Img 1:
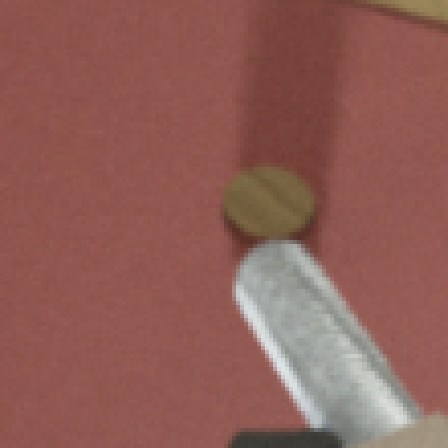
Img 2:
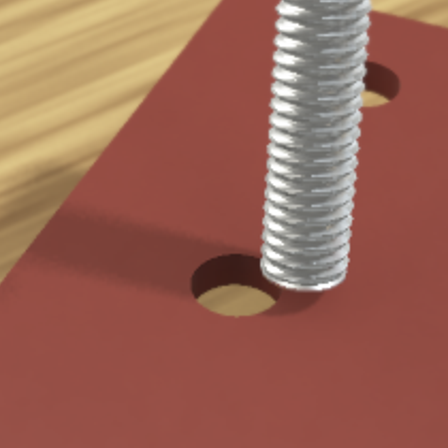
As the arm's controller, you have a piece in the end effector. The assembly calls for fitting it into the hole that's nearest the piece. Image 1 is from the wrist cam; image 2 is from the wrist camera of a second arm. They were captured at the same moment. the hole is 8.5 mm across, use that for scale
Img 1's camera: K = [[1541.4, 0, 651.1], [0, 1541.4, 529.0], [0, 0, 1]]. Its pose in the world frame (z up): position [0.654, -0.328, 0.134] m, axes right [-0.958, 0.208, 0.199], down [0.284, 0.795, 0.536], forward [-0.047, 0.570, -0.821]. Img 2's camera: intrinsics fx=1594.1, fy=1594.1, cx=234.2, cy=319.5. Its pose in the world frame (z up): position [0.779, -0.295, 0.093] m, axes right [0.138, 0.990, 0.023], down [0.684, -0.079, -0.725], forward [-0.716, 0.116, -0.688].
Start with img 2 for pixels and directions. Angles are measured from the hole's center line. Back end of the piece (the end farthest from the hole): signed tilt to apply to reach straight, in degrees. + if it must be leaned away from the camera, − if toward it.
-13.5°
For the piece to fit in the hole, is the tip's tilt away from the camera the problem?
No
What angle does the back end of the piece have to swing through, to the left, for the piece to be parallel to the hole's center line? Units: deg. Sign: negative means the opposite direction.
0.7
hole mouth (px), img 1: (268, 210)
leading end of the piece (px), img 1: (276, 279)
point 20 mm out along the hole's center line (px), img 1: (267, 300)
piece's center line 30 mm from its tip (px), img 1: (368, 425)
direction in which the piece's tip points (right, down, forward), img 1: [-0.42, -0.50, 0.76]
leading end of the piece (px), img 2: (303, 273)
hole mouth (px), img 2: (236, 284)
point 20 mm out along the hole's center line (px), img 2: (242, 105)
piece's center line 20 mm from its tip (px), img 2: (319, 63)
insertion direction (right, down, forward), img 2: [-0.02, 0.73, 0.69]
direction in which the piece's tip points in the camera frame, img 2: [-0.05, 0.87, 0.50]
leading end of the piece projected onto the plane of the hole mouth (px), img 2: (302, 289)
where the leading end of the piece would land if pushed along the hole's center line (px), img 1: (276, 271)
